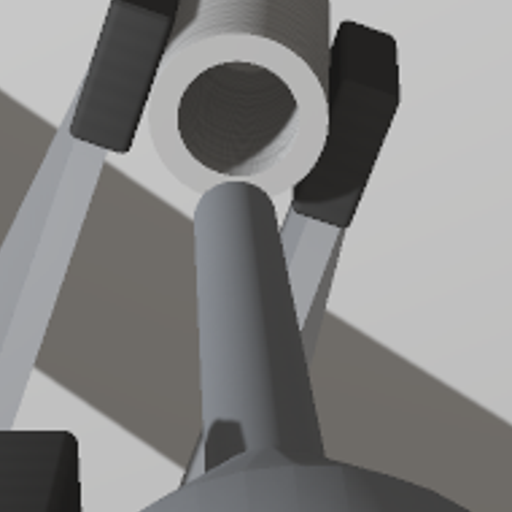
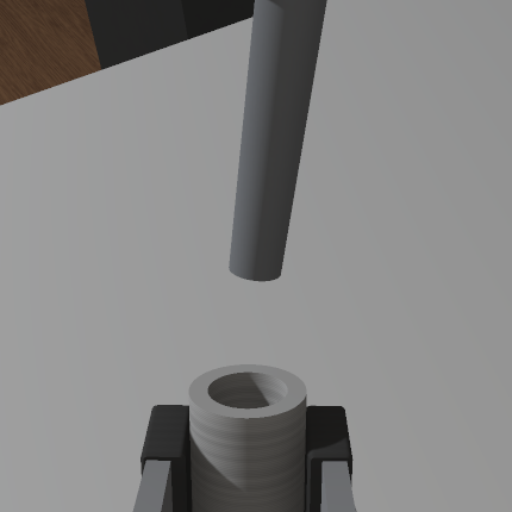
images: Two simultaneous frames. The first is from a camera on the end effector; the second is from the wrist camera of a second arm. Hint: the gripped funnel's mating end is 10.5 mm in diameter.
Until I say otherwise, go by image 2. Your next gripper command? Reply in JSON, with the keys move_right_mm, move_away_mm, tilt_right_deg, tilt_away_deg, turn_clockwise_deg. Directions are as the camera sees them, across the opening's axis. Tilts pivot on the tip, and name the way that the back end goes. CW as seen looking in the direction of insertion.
{"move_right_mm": -1.3, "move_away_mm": 1.8, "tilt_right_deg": -7, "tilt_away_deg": 3, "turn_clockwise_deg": 0}
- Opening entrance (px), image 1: (238, 119)
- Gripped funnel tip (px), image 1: (234, 217)
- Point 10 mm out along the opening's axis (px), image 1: (234, 153)
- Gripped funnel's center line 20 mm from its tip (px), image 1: (247, 317)
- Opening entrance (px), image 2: (247, 389)
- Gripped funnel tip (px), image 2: (254, 270)
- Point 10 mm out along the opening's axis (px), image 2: (247, 336)
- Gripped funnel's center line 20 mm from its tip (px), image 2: (271, 149)
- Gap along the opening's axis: 22.2 mm
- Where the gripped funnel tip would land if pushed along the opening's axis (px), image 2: (255, 394)
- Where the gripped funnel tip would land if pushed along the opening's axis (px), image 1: (243, 137)

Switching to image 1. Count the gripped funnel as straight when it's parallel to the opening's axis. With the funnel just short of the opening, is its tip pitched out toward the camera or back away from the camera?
Out toward the camera

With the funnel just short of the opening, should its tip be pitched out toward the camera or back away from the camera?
Back away from the camera

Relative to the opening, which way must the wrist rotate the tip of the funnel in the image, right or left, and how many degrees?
Right, 6.4 degrees

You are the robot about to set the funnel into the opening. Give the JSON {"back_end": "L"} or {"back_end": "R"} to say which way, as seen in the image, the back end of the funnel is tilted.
{"back_end": "R"}
